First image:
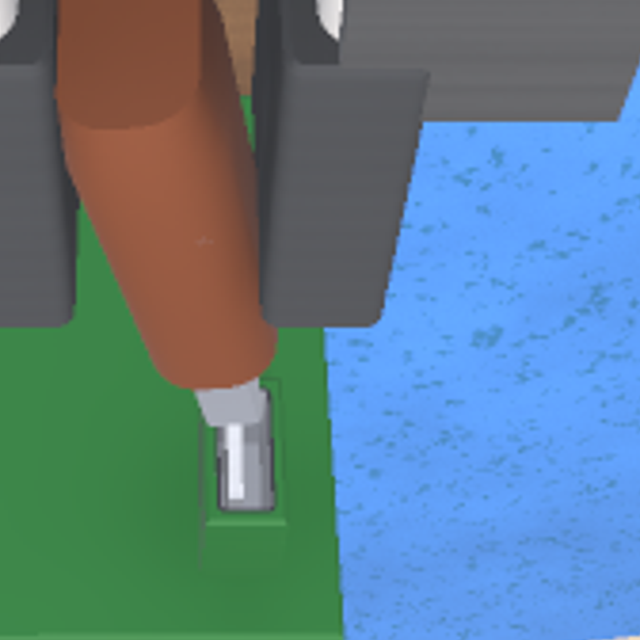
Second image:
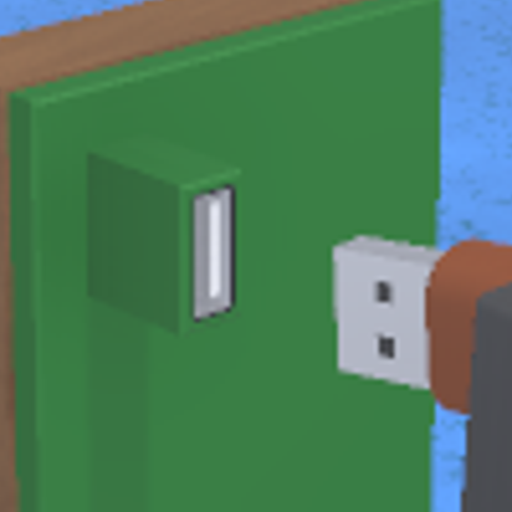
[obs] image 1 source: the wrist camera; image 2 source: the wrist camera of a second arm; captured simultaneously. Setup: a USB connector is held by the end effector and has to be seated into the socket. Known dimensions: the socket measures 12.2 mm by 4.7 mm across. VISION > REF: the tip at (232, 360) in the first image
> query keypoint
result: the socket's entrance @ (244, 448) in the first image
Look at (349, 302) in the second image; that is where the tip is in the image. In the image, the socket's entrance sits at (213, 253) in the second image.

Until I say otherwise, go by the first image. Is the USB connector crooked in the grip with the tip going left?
no
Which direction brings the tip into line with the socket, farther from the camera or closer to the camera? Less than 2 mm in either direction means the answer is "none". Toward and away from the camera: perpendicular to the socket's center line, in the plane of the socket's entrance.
none
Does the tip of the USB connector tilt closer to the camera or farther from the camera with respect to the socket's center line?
farther
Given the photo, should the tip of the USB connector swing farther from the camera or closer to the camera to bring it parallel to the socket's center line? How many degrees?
closer, 6 degrees
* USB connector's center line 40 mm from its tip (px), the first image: (152, 110)
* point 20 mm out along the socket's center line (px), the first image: (258, 348)
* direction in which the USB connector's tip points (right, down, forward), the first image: [0.16, 0.44, 0.88]
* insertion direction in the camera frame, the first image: [-0.01, 0.51, 0.86]
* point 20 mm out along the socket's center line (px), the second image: (357, 311)
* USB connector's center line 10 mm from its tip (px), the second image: (438, 320)
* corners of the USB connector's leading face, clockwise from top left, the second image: (331, 247), (360, 234), (365, 356), (337, 370)
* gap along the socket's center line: 16.8 mm
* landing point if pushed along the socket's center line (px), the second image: (228, 254)
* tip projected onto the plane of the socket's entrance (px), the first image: (223, 442)
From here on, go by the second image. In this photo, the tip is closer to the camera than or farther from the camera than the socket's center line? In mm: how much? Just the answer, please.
farther, 2.0 mm
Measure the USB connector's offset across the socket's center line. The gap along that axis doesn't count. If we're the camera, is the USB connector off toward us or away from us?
away from us
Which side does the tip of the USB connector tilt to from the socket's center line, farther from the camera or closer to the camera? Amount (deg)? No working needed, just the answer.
closer, 7 degrees
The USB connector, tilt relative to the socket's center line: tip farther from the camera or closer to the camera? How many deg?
closer, 7 degrees
